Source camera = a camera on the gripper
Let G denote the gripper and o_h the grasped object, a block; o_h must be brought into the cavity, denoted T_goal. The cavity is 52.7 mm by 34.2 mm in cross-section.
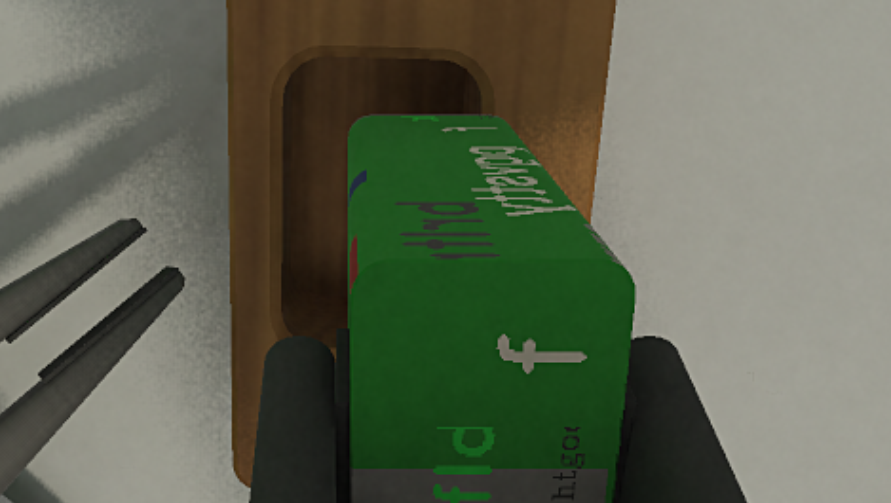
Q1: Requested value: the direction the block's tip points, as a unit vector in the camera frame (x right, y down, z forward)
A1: [0.00, -0.39, 0.92]

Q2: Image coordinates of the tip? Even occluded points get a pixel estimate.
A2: [426, 251]

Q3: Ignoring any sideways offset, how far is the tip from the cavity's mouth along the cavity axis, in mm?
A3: Unclear from nearly end-on: about 10 to 30 mm. A side view would help.

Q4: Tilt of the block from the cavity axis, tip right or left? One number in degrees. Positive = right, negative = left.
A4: 0

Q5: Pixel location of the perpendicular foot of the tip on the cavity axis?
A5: [379, 234]

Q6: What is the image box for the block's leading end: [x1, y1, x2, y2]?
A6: [347, 114, 513, 376]

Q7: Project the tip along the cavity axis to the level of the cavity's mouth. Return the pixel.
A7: [421, 230]

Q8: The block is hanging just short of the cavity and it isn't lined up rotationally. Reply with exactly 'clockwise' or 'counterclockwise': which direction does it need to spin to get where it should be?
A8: clockwise

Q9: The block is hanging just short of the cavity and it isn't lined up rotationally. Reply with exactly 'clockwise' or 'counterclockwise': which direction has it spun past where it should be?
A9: counterclockwise

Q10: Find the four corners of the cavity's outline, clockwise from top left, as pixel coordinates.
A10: [282, 56], [486, 62], [464, 356], [280, 350]

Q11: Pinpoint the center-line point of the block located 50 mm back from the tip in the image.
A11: [454, 362]

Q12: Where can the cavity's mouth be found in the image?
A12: [378, 214]

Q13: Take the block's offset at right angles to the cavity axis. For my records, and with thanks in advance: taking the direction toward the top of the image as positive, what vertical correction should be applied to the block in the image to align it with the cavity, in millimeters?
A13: +3.0 mm

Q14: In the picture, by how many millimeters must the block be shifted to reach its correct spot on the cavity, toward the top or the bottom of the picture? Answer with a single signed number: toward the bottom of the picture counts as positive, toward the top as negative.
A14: -3.0 mm
